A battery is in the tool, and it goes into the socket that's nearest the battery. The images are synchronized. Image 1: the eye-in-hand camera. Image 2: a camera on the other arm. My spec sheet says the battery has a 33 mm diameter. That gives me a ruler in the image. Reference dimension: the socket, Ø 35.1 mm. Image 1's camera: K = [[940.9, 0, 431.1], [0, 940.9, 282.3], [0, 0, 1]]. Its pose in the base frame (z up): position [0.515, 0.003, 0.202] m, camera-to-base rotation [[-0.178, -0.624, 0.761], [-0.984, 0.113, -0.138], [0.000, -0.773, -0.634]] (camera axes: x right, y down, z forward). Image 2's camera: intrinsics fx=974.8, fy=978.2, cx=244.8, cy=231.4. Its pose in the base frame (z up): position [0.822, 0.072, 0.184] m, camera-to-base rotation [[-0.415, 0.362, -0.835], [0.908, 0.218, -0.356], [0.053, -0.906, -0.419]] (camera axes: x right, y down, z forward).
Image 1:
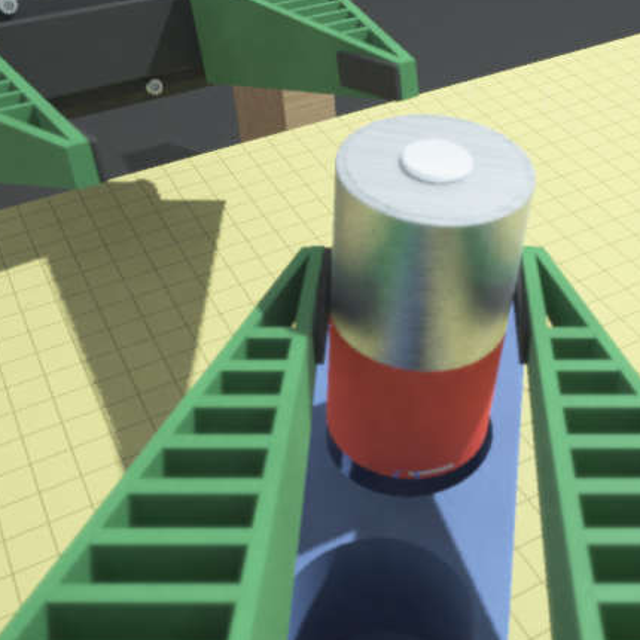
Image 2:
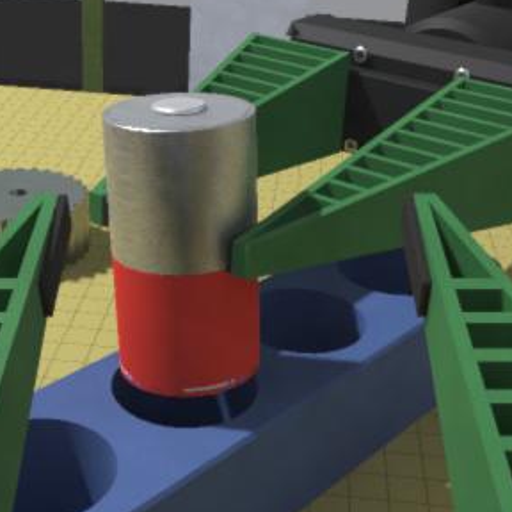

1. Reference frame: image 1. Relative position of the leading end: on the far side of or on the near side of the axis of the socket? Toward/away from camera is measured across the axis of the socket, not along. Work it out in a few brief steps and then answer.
Image 1: leading end at (407, 415), socket at (409, 429)
Image 2: leading end at (190, 361), socket at (185, 383)
Let g be the gap along the axis, d the offset away from image 1's camera, and s the offset to the right in image 1
s ≈ -0.4 mm
In image 1 it looks 2.8 mm out along the axis: 0.67 g + 0.75 d = 2.8
In image 2 it looks 5.2 mm out along the axis: 0.83 g - 0.46 d + 0.32 s = 5.2
Solving: g = 5.7 mm, d = -1.3 mm
Answer: Near side
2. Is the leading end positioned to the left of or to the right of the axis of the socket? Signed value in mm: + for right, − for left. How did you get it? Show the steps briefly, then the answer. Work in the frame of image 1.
Leading end at (407, 415), socket at (409, 429)
Gap along the axis ≈ 5.7 mm
Pushed straight in, it lands at (407, 434)
Its miss has a component of 1.9 px left
Scale that way ≈ 4.78 px/mm
Offset = 1.9 / 4.78 = 0.4 mm
Answer: -0.4
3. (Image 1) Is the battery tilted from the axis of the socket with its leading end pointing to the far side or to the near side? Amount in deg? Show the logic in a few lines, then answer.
If it were straight, the battery would be seen about 43° from end-on
It's seen about 42° from end-on
Its top leans 43 - 42 = 1° to the near side, so its leading end points to the far side
Answer: Far side, 1°
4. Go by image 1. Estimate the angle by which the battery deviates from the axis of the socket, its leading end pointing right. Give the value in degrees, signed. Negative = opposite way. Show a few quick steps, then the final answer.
Leading end at (407, 415)
50 mm back along its center line: (430, 218)
If it were straight, that would be at (402, 215)
The difference has a component of 27.6 px right
At about 5.84 px/mm, that's 27.6 / 5.84 = 4.7 mm
Its top leans asin(4.7 / 50) = 5° that way, so its leading end points left
Answer: -5
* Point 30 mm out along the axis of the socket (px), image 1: (407, 322)
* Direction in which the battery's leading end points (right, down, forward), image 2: [0.02, 0.93, 0.36]
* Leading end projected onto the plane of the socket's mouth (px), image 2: (189, 382)
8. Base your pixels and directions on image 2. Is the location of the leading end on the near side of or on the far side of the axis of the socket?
Far side
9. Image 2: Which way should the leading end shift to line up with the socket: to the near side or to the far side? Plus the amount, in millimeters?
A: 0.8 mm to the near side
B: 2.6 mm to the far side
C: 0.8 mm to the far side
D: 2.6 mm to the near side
A
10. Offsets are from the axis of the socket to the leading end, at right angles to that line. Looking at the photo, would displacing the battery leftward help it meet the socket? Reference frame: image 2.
Yes
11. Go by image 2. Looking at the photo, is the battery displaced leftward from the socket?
No
